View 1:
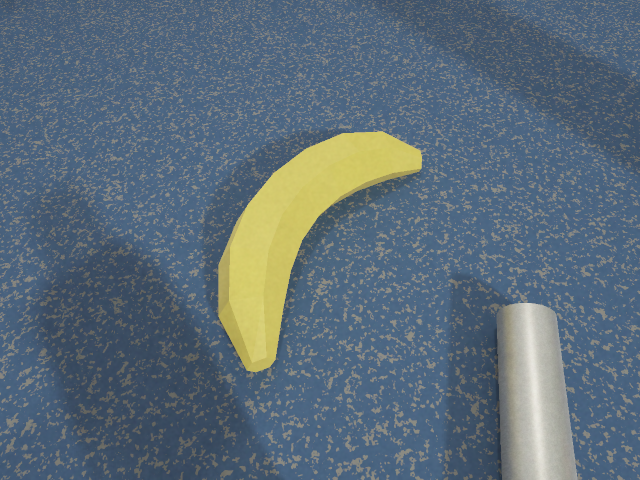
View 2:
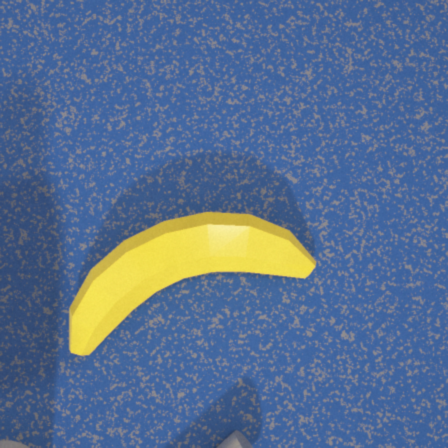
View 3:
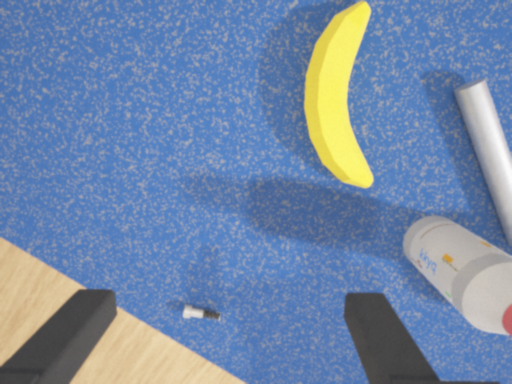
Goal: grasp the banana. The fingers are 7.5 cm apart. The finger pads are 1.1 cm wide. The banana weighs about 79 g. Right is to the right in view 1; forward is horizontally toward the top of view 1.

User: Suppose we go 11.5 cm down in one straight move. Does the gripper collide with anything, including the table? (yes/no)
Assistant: no
